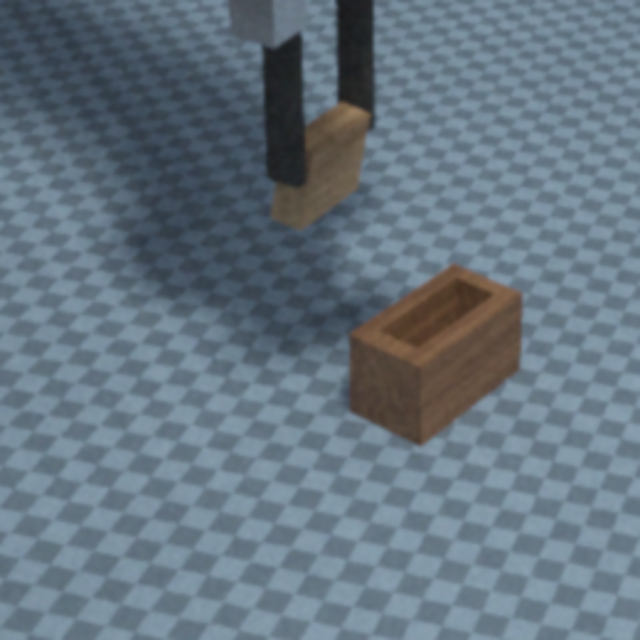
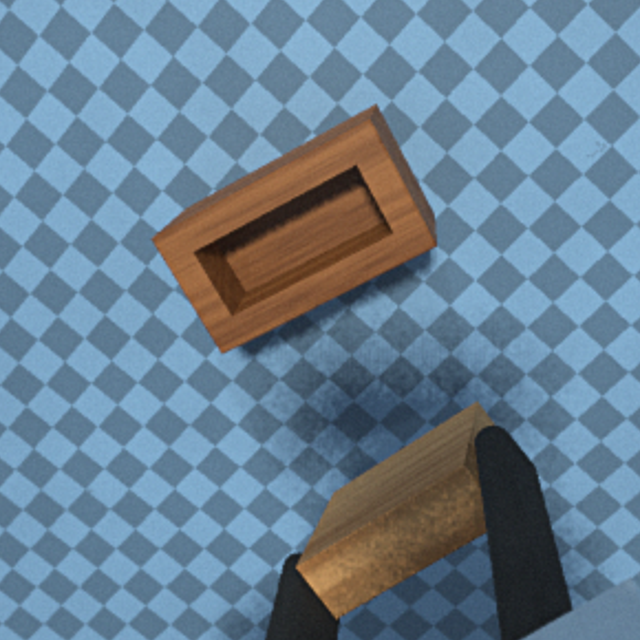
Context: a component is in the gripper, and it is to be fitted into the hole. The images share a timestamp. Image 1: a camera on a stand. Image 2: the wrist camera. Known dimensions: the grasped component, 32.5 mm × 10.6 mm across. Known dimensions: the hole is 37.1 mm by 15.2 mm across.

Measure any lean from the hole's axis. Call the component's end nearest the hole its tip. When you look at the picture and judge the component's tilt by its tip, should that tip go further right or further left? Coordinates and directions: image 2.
The tip should go further left.
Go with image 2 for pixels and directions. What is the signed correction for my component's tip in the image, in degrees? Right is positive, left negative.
-8°
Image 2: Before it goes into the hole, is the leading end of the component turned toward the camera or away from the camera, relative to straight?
away
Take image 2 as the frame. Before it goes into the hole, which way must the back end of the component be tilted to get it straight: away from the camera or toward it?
The back end must be tilted 2° away from the camera.
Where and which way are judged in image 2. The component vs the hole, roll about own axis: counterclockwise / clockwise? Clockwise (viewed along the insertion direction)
Counterclockwise
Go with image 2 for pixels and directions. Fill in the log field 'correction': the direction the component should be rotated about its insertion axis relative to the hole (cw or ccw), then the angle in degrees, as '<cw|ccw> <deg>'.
cw 10
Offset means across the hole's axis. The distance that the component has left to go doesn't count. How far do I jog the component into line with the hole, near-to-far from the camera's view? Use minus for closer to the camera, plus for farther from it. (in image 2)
-30.7 mm
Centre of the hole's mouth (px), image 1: (438, 312)
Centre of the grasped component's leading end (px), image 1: (315, 203)
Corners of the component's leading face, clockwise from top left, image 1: (270, 218), (328, 176), (357, 189), (300, 231)
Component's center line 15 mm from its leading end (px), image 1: (321, 162)
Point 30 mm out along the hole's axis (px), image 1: (438, 229)
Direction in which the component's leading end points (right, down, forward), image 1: [-0.24, 0.86, 0.45]
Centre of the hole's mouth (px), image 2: (292, 242)
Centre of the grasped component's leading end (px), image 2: (421, 470)
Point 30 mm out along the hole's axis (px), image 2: (268, 287)
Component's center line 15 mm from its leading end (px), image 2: (409, 508)
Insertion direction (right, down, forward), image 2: [0.08, -0.31, 0.95]
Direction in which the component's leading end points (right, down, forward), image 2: [0.22, -0.24, 0.95]
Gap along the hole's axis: 24.9 mm
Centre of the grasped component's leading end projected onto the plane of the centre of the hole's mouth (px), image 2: (420, 412)
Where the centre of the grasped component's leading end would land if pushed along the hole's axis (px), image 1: (316, 271)
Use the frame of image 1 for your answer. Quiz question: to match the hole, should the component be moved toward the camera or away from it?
Toward it
